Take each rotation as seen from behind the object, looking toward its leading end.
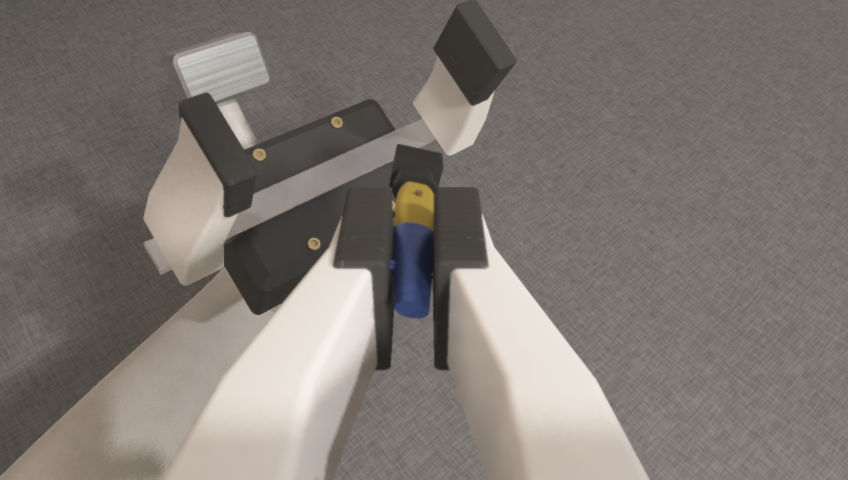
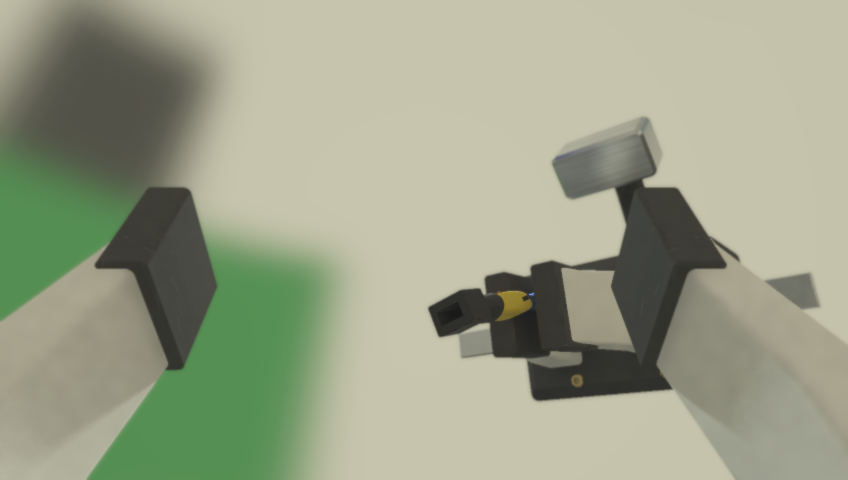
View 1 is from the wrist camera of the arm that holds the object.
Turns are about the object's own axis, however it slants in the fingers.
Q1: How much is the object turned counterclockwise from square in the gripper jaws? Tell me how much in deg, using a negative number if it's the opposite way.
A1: -13
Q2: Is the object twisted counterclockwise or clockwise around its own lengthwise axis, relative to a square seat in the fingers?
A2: Clockwise
